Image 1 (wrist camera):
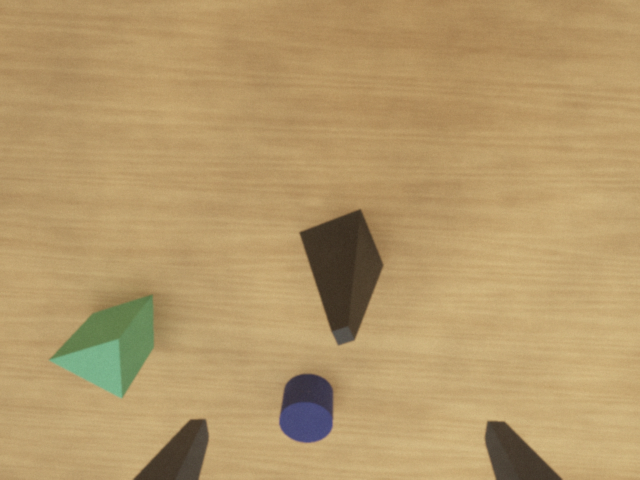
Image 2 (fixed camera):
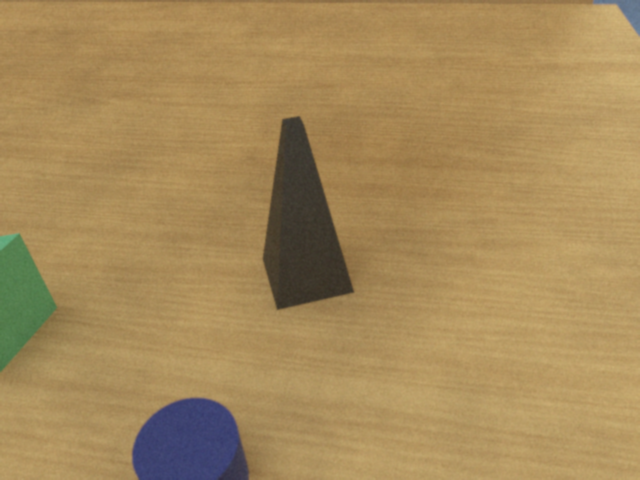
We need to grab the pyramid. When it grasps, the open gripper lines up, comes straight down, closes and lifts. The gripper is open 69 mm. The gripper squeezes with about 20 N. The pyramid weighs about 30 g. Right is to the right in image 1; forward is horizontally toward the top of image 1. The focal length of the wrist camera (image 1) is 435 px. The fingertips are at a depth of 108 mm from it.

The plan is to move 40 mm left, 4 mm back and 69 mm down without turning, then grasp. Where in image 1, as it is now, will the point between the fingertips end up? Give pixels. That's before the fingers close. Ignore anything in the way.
[243, 296]

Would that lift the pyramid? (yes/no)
no

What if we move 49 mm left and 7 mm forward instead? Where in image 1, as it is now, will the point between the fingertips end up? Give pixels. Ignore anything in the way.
[144, 399]

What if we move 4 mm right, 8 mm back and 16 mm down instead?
[357, 404]

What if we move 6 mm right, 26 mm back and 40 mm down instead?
[357, 393]
